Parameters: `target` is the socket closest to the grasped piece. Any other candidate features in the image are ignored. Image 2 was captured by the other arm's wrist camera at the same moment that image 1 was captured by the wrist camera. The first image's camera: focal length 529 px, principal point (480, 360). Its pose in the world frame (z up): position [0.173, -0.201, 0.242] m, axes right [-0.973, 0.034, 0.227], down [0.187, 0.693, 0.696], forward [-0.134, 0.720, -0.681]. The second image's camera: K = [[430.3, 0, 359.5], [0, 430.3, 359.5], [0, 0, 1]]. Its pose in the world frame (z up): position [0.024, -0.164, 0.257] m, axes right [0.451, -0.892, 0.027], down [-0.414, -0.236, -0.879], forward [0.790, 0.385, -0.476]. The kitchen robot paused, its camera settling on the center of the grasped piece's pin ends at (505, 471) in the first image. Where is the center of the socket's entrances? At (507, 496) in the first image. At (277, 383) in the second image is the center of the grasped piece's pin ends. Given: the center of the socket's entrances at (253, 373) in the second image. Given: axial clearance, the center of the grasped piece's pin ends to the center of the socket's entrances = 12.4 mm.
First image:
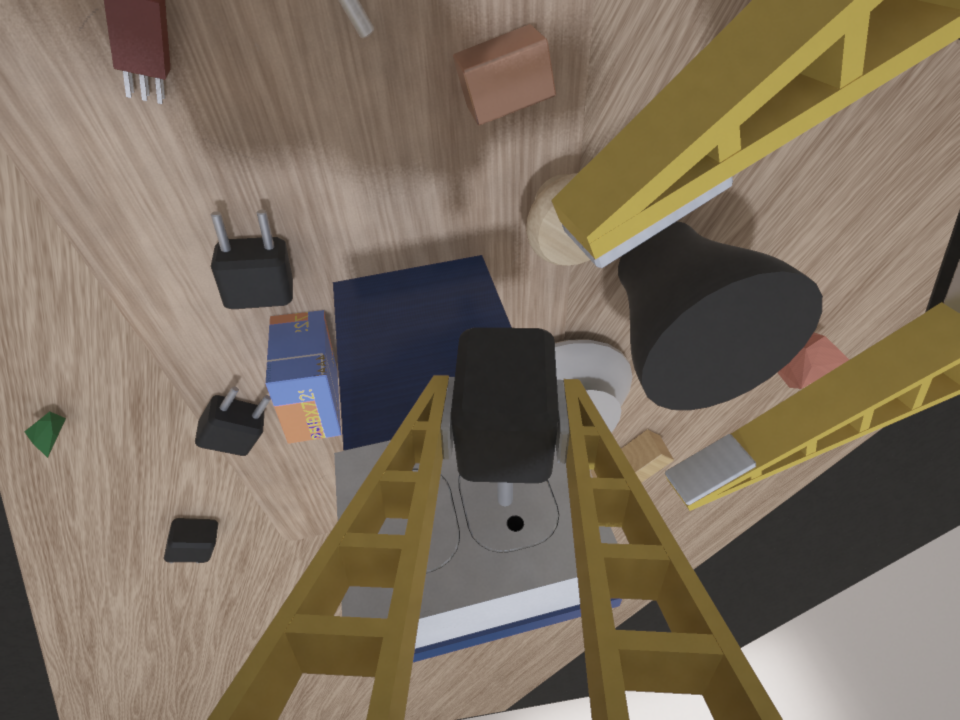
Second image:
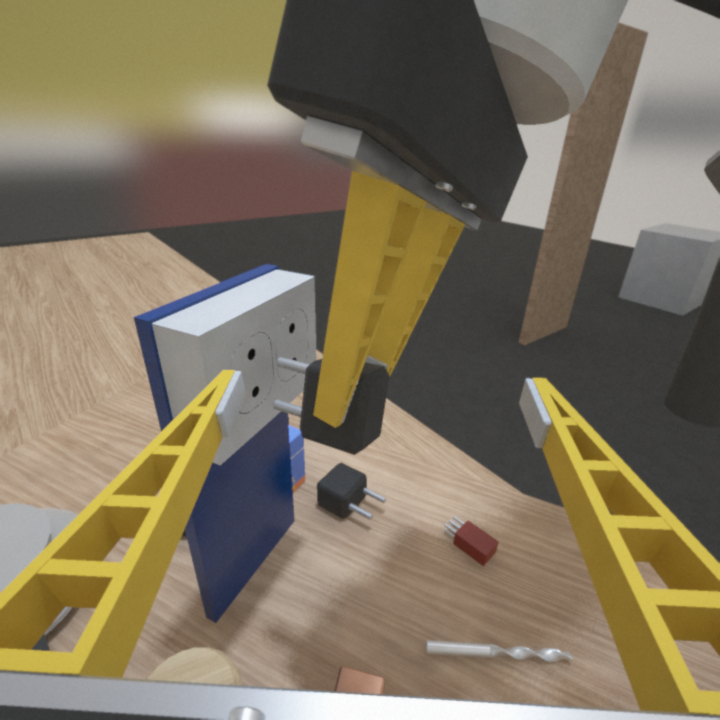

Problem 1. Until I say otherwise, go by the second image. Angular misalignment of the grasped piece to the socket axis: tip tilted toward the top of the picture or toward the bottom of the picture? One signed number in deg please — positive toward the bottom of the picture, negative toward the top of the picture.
0.5

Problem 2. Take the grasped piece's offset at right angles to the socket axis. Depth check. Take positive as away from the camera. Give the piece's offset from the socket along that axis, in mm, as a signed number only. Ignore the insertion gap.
+0.6

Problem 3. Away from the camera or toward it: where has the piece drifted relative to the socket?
Away from it

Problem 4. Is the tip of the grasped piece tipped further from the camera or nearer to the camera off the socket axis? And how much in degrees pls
1.4 degrees further

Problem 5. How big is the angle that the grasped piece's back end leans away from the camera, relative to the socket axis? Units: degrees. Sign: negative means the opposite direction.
-1.4

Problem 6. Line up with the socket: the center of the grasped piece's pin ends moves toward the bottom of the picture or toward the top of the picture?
up

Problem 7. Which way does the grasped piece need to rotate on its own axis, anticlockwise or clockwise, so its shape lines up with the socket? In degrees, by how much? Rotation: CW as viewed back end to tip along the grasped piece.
16.3 degrees anticlockwise

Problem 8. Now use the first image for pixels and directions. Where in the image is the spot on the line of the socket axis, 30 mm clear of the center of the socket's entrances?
(505, 440)

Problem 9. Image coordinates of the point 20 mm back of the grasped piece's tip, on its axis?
(505, 432)

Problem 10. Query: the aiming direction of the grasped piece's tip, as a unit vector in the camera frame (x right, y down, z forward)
[0.04, 0.68, 0.74]

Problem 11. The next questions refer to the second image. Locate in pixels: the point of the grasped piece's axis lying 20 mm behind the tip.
(317, 394)

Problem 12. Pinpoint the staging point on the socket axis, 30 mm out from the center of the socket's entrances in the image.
(312, 390)

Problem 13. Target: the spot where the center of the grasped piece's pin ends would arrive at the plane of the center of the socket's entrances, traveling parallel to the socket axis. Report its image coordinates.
(253, 376)

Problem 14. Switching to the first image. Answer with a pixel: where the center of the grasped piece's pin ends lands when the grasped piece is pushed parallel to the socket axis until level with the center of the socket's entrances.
(506, 492)

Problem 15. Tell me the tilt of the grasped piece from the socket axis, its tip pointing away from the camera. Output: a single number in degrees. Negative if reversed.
1.0

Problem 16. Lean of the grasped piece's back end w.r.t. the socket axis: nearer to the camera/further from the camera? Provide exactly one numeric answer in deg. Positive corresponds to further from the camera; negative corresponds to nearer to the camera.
-1.0
